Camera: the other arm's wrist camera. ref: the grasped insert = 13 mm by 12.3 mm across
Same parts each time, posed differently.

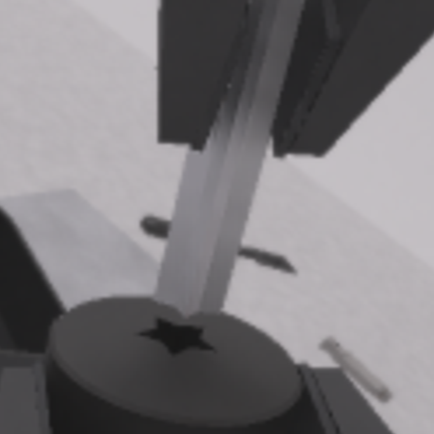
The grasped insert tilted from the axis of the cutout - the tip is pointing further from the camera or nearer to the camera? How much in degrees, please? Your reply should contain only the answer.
0°
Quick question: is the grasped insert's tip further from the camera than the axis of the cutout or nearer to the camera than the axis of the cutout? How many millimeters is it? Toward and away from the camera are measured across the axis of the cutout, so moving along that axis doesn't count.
0 mm

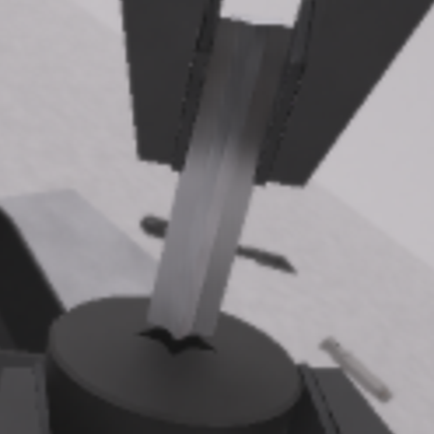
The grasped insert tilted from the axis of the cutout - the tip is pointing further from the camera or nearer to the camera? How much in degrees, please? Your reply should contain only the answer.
0°
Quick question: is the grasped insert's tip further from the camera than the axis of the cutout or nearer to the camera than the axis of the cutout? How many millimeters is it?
0 mm

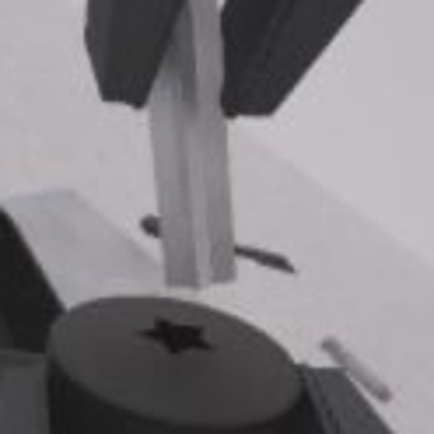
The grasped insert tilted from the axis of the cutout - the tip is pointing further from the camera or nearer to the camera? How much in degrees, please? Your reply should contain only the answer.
Nearer, 2°
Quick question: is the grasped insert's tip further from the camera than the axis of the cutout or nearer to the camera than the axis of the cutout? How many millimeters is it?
Further, 1 mm
